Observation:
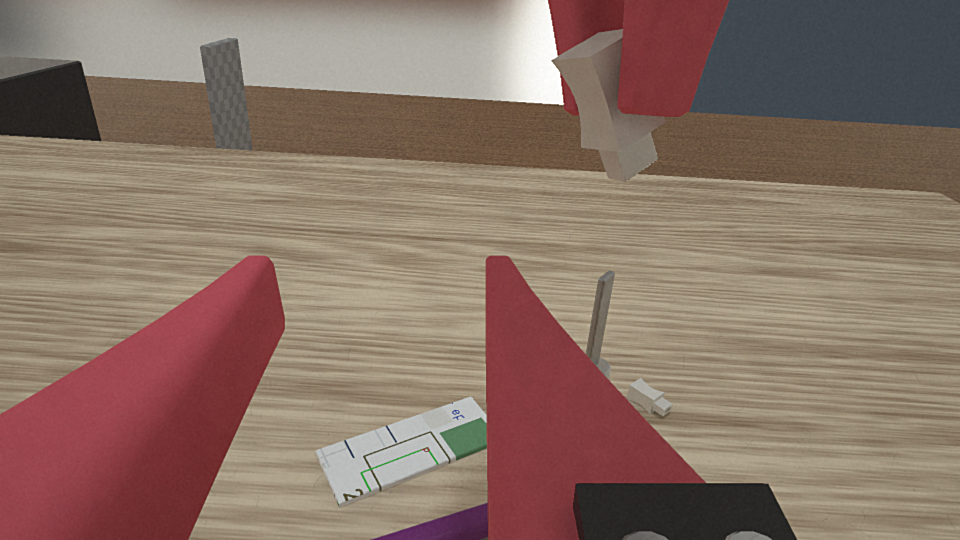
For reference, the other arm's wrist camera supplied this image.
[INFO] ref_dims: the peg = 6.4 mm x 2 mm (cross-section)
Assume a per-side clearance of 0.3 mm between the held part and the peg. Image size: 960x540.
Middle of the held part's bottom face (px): (633, 169)
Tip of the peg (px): (607, 274)
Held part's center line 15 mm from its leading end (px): (614, 108)
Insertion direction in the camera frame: [-0.05, 0.88, 0.47]
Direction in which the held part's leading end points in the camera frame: [0.39, 0.80, 0.45]
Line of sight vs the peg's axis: 63°
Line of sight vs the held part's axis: 67°
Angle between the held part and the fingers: 30°
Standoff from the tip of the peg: 28.4 mm
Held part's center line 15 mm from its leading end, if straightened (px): (645, 102)
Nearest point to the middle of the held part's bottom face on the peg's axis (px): (625, 166)
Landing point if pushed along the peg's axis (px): (613, 278)
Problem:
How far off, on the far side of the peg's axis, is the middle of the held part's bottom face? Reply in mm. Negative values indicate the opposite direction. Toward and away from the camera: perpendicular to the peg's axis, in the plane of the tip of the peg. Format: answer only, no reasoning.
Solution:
-1.6
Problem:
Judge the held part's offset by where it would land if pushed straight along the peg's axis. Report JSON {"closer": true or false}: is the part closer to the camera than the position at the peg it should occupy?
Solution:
{"closer": true}
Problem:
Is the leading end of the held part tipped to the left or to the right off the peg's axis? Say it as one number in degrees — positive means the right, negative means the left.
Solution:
25
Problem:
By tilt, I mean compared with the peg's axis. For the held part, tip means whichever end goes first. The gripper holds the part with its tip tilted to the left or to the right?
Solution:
The tip is tilted to the right.
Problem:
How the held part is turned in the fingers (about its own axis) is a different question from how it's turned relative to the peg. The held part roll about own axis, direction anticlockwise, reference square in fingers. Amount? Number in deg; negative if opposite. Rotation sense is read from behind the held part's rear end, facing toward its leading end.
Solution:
-3
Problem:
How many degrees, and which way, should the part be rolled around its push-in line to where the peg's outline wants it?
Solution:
22° counterclockwise.
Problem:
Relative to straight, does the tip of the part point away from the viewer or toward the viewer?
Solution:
away
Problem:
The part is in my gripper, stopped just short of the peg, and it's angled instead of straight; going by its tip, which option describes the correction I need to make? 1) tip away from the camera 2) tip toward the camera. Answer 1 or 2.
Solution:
2
